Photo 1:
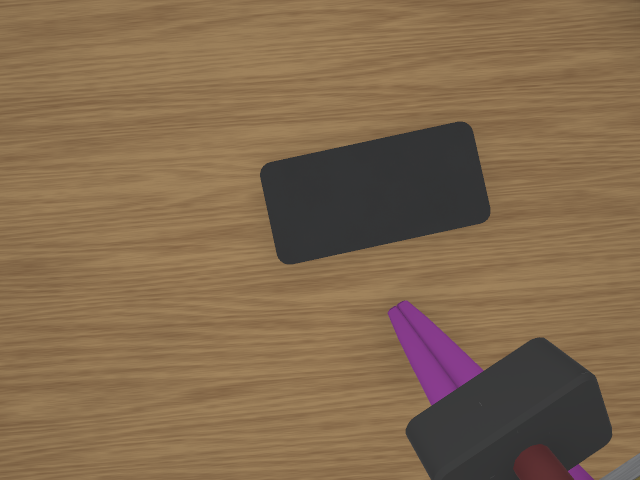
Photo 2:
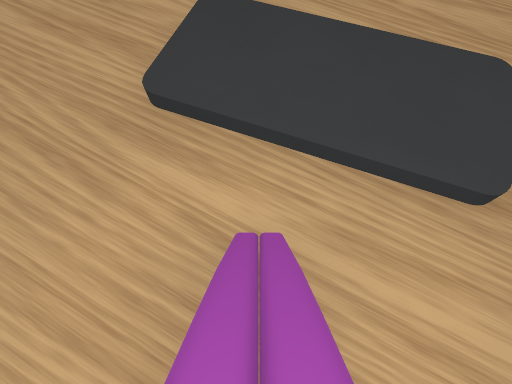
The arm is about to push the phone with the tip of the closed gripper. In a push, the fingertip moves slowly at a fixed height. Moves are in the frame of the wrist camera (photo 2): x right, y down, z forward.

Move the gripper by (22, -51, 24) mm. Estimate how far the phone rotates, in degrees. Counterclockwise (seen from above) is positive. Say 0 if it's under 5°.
0

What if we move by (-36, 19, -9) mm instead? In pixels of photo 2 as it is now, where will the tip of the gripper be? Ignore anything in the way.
(129, 326)

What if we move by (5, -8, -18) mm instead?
(277, 232)
